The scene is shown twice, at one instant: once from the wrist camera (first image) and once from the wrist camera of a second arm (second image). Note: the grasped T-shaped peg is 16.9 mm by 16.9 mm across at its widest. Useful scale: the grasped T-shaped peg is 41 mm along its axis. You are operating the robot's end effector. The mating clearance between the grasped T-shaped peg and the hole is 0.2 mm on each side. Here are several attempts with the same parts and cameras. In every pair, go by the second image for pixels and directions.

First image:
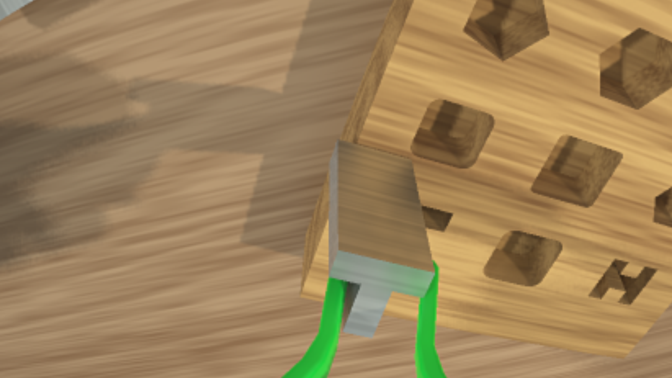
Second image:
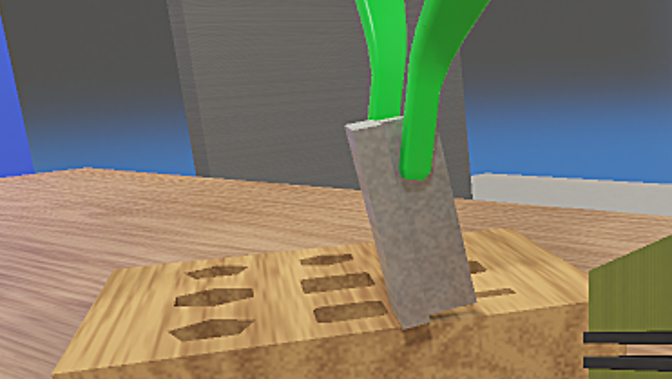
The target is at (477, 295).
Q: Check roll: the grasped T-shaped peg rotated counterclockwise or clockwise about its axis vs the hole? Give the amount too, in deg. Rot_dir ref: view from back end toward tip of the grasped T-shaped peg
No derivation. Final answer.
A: 0°
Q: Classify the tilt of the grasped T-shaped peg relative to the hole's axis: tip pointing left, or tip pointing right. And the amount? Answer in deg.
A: 7° right
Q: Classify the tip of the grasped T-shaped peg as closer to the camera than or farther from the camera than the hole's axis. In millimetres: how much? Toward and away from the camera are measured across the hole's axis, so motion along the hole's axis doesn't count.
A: 17 mm closer

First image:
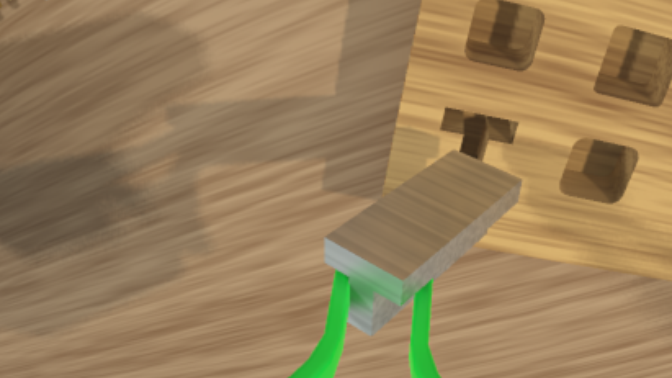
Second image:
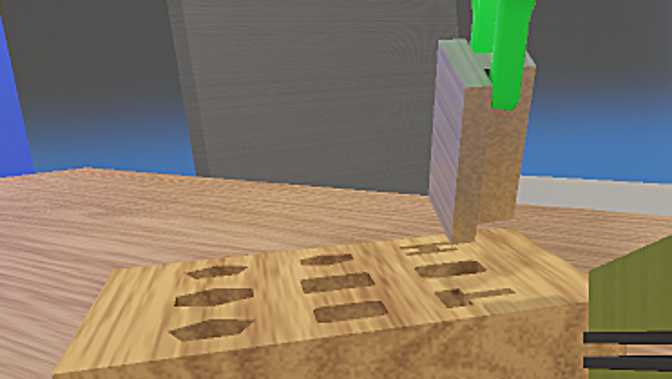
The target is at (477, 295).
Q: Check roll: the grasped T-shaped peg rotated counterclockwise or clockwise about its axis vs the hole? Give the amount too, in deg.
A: 6° counterclockwise
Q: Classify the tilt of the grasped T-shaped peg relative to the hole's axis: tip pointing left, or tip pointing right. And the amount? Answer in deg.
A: 8° left
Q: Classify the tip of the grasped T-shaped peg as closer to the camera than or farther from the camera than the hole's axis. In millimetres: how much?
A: 2 mm farther

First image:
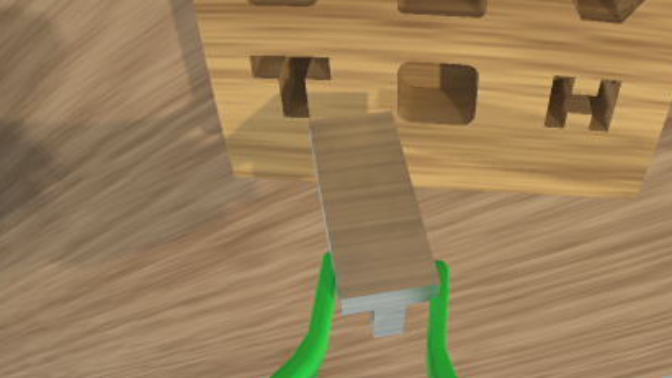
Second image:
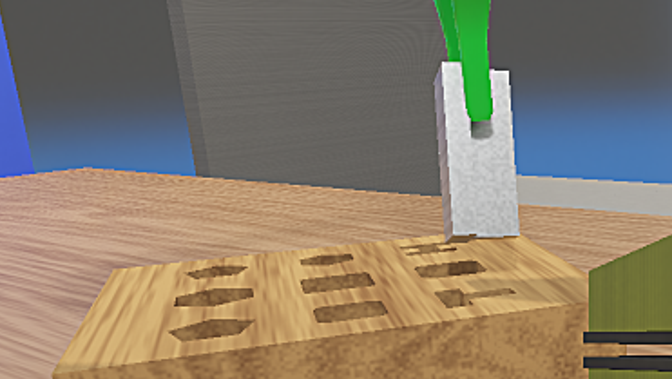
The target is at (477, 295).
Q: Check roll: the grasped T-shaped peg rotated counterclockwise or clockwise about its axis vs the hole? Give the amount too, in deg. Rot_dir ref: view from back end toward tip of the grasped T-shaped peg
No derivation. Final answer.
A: 3° clockwise
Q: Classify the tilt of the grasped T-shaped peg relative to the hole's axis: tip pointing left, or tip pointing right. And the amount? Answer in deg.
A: 1° left
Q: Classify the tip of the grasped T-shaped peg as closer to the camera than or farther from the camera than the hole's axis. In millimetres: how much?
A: 15 mm farther

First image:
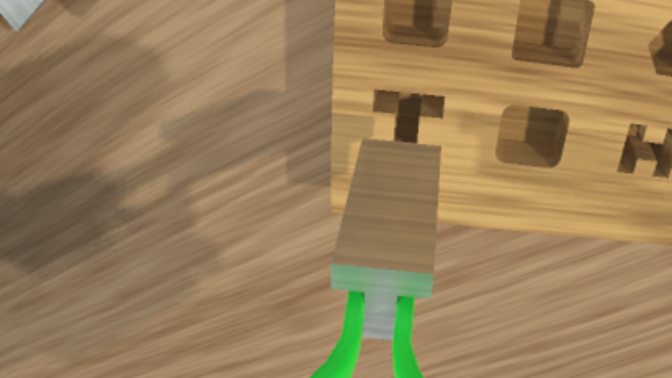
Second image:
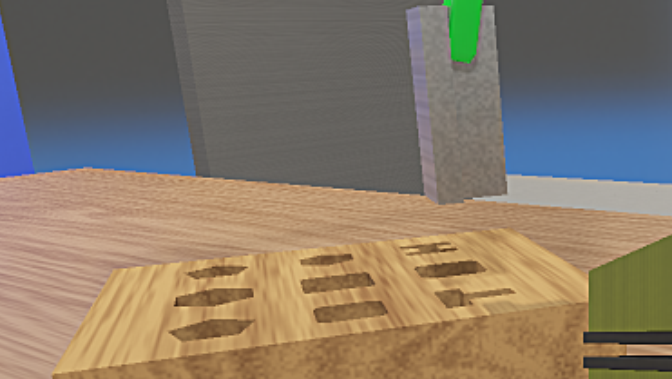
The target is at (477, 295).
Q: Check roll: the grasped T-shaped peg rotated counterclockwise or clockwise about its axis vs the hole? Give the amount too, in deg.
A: 0°
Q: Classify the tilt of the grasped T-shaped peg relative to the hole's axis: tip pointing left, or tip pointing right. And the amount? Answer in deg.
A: 0°
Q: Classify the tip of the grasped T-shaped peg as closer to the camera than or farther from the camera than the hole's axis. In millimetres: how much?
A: 0 mm

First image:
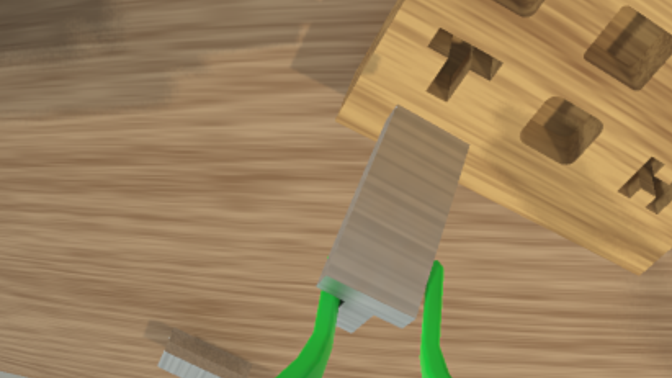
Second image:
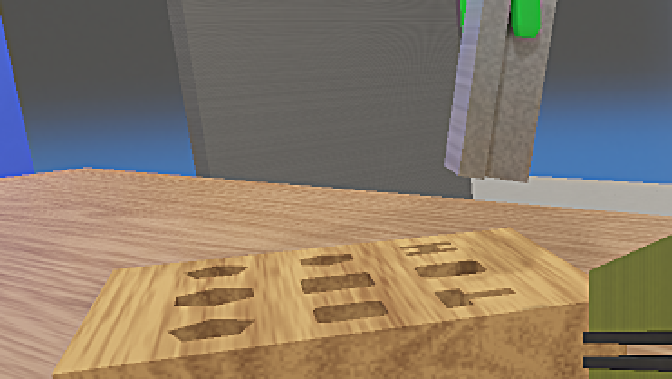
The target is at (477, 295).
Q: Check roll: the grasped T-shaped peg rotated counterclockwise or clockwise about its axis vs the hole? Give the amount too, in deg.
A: 1° clockwise
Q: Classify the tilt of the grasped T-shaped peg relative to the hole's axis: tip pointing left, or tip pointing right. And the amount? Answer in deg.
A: 13° left
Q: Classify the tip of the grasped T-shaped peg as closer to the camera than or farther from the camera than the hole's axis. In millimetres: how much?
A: 2 mm closer

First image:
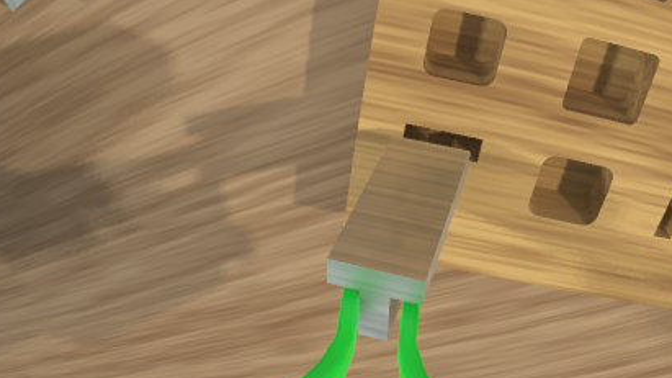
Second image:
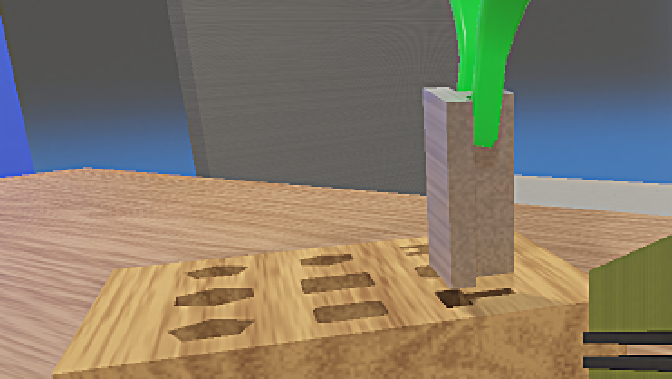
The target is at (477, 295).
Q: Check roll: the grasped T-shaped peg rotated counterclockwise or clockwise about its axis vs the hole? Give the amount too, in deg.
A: 6° counterclockwise
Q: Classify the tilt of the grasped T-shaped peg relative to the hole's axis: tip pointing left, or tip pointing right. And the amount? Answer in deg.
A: 4° left
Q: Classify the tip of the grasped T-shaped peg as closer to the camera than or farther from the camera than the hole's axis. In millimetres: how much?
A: 2 mm closer
